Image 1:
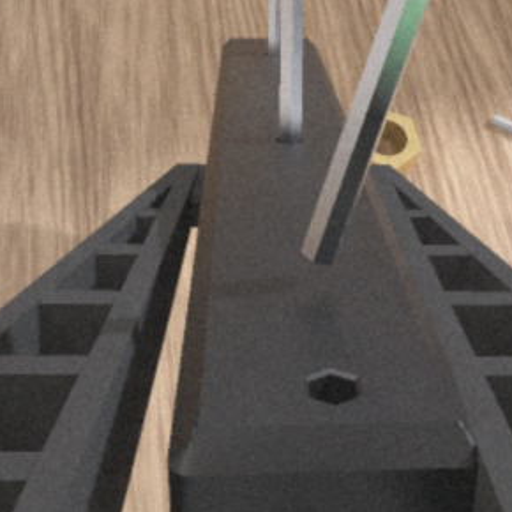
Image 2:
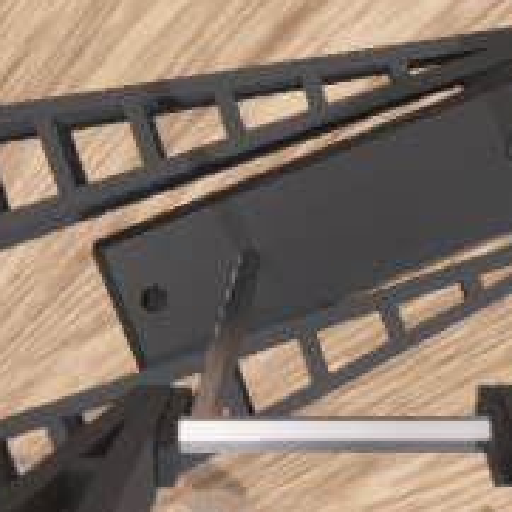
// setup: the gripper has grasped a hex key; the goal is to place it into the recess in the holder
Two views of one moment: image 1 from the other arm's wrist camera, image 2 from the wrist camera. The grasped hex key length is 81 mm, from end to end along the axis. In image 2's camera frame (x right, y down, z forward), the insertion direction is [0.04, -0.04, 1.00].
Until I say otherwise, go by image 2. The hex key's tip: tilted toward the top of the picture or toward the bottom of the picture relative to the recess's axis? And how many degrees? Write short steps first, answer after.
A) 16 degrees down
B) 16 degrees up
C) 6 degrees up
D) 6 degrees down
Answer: Tip at (250, 258)
50 mm back along its center line: (224, 348)
If it were straight, that would be at (200, 227)
The difference has a component of 120.3 px toward the bottom of the picture
At about 8.55 px/mm, that's 120.3 / 8.55 = 14.1 mm
Its rear end leans asin(14.1 / 50) = 16° that way, so its tip points toward the top of the picture
So: B
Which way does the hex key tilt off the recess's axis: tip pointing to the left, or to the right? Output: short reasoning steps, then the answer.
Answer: Tip at (250, 258)
50 mm back along its center line: (224, 348)
If it were straight, that would be at (200, 227)
The difference has a component of 20.7 px to the right
At about 8.48 px/mm, that's 20.7 / 8.48 = 2.4 mm
Its rear end leans asin(2.4 / 50) = 3° that way, so its tip points to the left
So: Left
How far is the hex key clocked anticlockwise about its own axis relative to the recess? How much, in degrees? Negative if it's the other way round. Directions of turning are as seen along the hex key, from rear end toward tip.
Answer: -22
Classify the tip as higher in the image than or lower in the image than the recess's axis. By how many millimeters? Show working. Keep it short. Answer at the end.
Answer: Tip at (250, 258), recess at (153, 298)
Gap along the axis ≈ 2.8 mm
Pushed straight in, it lands at (252, 259)
Its miss has a component of 38.4 px toward the top of the picture
Scale that way ≈ 6.37 px/mm
Offset = 38.4 / 6.37 = 6.0 mm
So: Higher, 6.0 mm
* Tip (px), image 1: (317, 256)
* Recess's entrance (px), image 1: (332, 386)
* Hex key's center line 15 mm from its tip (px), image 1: (368, 113)
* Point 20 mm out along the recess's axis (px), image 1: (340, 138)
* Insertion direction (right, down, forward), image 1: [-0.01, 0.94, 0.34]
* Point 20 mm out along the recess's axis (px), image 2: (126, 292)
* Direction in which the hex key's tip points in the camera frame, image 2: [-0.01, -0.32, 0.95]
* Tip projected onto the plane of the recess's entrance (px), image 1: (317, 282)
